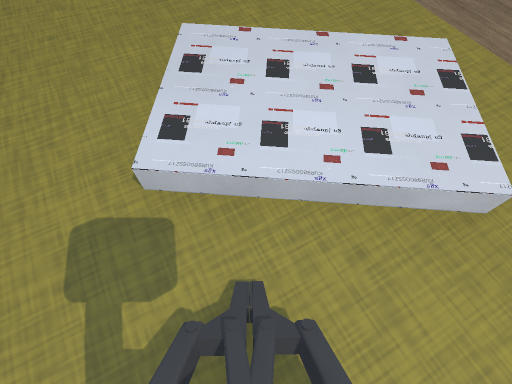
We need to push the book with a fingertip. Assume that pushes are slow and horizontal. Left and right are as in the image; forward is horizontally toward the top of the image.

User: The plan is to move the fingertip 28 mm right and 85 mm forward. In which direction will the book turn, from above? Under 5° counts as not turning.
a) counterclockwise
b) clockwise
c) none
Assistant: c

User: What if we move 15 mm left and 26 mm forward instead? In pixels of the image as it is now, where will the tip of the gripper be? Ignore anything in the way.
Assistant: (220, 234)

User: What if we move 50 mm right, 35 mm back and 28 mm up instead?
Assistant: (404, 383)

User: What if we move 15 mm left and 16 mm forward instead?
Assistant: (219, 253)
